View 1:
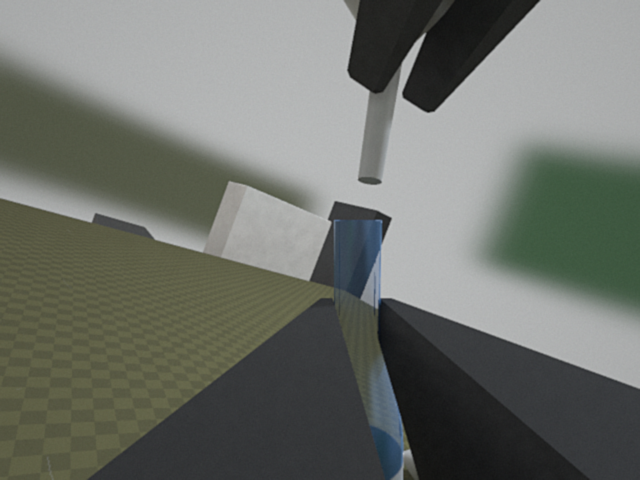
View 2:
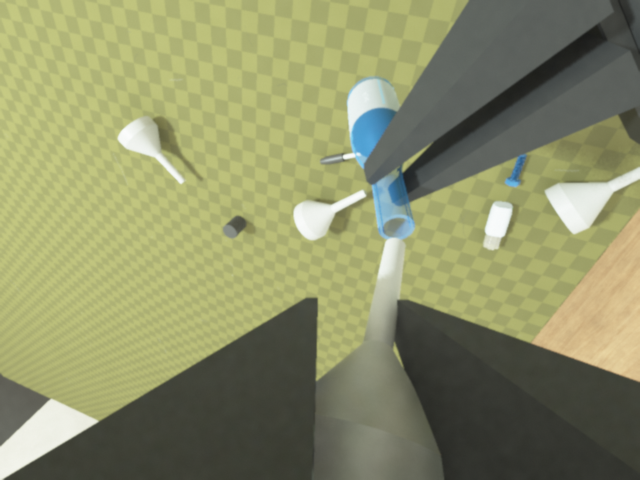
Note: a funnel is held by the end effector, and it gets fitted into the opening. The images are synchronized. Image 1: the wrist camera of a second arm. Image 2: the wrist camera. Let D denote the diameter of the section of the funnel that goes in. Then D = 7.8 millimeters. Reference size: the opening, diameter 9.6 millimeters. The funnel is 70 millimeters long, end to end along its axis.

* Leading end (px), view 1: (369, 180)
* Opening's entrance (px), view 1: (357, 220)
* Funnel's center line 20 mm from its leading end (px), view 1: (380, 107)
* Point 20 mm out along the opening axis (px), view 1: (358, 141)
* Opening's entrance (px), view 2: (396, 227)
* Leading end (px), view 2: (395, 244)
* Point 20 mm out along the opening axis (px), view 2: (405, 273)
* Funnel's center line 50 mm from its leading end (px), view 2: (367, 403)
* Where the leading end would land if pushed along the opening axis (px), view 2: (391, 223)
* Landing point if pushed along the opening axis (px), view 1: (369, 220)
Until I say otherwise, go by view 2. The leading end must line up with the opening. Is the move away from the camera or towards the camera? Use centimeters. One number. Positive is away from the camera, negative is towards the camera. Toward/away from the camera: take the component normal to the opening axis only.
0.3
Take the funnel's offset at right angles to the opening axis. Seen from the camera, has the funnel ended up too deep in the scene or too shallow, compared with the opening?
Too shallow
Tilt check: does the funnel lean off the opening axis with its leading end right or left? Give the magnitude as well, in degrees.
Right, 14 deg
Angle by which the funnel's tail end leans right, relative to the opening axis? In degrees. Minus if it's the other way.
-14
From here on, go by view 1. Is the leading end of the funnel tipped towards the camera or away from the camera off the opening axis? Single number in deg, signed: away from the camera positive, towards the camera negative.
-12
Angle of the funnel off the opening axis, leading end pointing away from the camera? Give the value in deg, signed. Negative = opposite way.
-12
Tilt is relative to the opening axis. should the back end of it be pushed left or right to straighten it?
left
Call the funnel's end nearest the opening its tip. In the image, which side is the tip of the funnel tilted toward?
Left
